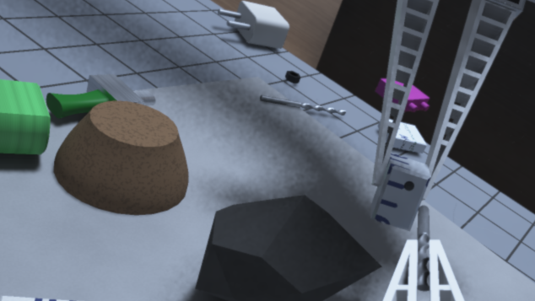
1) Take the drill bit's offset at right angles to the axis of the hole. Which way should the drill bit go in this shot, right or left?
It should go left.

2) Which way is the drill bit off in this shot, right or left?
It's off to the right.

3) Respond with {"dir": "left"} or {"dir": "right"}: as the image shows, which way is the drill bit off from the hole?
{"dir": "right"}

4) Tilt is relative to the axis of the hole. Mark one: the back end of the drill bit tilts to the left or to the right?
left

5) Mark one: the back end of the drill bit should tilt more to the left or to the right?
right

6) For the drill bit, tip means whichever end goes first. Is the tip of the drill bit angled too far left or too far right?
Too far right

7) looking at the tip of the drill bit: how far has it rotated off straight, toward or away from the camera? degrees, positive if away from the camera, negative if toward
+4°
